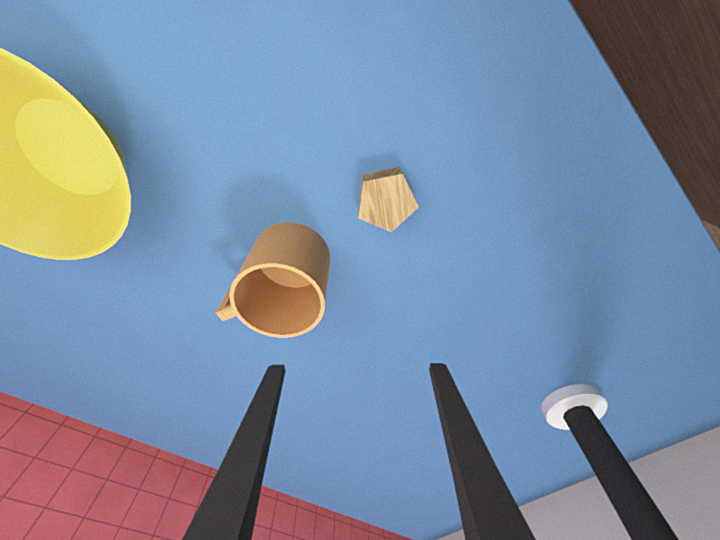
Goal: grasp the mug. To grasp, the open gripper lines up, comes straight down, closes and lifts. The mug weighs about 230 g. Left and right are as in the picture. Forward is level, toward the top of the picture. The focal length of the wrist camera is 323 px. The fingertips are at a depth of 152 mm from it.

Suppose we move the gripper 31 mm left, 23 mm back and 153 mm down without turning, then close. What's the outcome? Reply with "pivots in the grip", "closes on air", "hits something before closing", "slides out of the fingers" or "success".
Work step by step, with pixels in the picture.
Open fingertips: [285, 251] and [360, 250]
Their height above the table: 60 mm
Way in: a finger hits the mug at [276, 266].
Answer: hits something before closing
